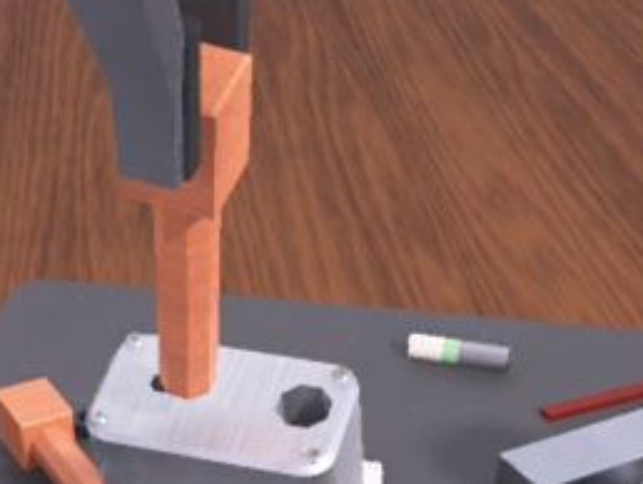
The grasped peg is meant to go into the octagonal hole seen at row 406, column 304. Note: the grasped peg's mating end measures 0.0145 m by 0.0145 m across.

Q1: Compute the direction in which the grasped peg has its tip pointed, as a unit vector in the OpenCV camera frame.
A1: [-0.02, 0.59, 0.81]
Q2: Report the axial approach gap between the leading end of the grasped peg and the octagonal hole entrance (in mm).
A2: 14.1
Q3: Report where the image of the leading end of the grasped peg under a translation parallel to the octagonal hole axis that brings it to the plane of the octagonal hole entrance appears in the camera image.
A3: (195, 411)
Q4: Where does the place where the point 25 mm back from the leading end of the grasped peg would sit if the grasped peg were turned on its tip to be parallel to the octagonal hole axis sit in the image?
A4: (174, 314)
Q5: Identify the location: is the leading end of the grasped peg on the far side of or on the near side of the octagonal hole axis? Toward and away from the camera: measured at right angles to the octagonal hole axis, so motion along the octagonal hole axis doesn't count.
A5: Far side
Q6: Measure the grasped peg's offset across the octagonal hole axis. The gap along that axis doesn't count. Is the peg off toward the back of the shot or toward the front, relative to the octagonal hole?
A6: Toward the back
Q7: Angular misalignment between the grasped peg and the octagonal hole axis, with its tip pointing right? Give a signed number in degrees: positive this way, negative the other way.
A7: -7.5
